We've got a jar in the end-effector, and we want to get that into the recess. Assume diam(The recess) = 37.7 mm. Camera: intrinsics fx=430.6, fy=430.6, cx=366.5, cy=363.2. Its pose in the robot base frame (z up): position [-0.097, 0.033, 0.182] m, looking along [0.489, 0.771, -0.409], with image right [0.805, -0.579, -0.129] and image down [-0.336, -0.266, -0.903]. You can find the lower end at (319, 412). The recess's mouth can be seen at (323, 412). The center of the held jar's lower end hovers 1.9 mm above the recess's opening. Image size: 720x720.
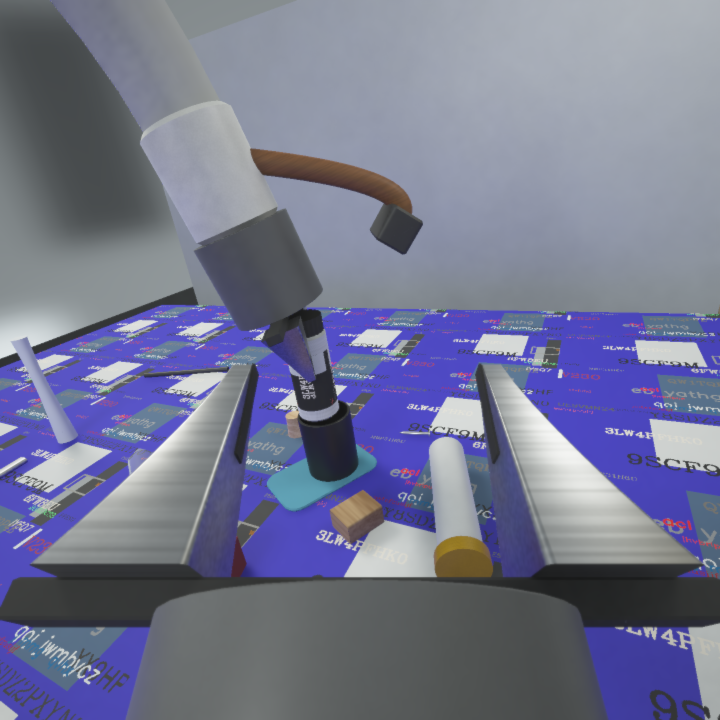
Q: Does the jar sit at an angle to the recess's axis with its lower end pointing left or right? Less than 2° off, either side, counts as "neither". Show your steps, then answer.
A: Lower end at (319, 412)
50 mm back along its center line: (307, 352)
If it were straight, that would be at (307, 352)
The difference has a component of 0.1 px right
At about 1.41 px/mm, that's 0.1 / 1.41 = 0.1 mm
Its upper end leans asin(0.1 / 50) = 0° that way
=> neither
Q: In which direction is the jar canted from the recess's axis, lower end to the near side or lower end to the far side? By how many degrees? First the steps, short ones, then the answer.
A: Lower end at (319, 412)
50 mm back along its center line: (307, 352)
If it were straight, that would be at (307, 352)
The difference has a component of 0.1 px to the near side
At about 0.51 px/mm, that's 0.1 / 0.51 = 0.2 mm
Its upper end leans asin(0.2 / 50) = 0° that way
=> 0°
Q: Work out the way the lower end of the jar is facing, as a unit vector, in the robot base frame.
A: [0.00, 0.00, -1.00]
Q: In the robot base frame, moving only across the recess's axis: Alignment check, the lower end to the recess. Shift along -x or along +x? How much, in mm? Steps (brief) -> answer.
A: Move right ≈ 2.8 mm, along [0.91, -0.42, 0.00]
Move to the far side ≈ 1.8 mm, along [0.42, 0.91, 0.00]
x: 2.8 × 0.91 + 1.8 × 0.42 = 3.3 mm
=> 3.3 mm +x
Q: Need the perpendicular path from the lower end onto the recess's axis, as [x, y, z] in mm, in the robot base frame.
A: [3.3, 0.5, 0.0]
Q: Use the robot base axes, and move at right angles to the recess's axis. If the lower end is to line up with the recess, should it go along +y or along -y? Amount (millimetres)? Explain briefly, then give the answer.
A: Move right ≈ 2.8 mm, along [0.91, -0.42, 0.00]
Move to the far side ≈ 1.8 mm, along [0.42, 0.91, 0.00]
y: 2.8 × -0.42 + 1.8 × 0.91 = 0.5 mm
=> 0.5 mm +y
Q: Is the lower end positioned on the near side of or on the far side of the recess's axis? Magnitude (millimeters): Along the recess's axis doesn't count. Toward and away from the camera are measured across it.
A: 1.8 mm to the near side
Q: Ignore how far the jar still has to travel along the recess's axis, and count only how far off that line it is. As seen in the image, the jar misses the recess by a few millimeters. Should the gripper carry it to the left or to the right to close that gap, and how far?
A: To the right, 2.8 mm
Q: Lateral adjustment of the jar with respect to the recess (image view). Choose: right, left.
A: Right
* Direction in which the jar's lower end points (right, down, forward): [0.13, 0.90, 0.41]
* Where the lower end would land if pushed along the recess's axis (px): (320, 414)
